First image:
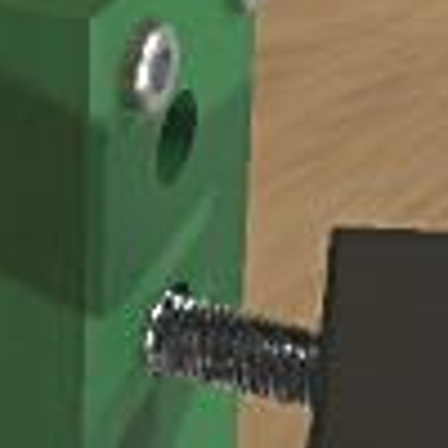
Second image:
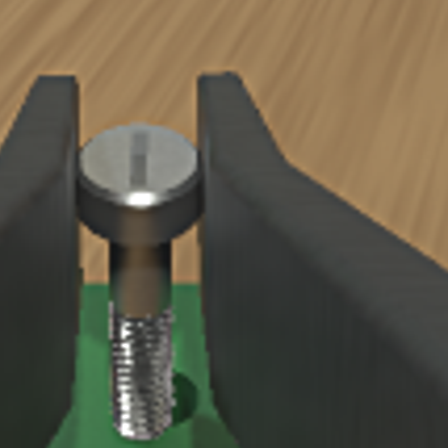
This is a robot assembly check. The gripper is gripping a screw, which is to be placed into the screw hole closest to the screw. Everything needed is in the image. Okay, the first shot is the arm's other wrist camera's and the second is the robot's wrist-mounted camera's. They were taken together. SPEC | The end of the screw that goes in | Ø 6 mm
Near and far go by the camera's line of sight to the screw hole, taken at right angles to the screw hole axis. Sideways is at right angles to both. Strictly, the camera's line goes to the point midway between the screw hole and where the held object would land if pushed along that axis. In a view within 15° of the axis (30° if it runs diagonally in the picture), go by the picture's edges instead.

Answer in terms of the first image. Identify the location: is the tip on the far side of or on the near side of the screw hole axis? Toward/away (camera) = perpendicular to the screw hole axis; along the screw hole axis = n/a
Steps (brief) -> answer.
The first image: tip at (158, 330), screw hole at (171, 329)
The second image: tip at (142, 418), screw hole at (162, 397)
Let g be the gap along the axis, d the offset away from the first image's camera, and s the offset downward in the first image
s ≈ 0.3 mm
In the first image it looks -1.0 mm out along the axis: 0.95 g + 0.32 d = -1.0
In the second image it looks -1.9 mm across the axis (right is positive): 0.63 d + 0.78 s = -1.9
Solving: g = 0.1 mm, d = -3.4 mm
Answer: Near side
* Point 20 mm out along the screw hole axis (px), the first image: (410, 387)
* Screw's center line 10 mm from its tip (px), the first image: (278, 359)
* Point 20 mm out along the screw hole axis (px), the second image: (161, 237)
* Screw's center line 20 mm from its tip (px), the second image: (140, 256)
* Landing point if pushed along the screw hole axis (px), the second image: (142, 419)
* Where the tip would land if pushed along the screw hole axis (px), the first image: (156, 330)
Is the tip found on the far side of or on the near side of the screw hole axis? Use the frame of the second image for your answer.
Near side
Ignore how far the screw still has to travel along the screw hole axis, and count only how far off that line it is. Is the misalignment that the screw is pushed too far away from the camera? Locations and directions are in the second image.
No
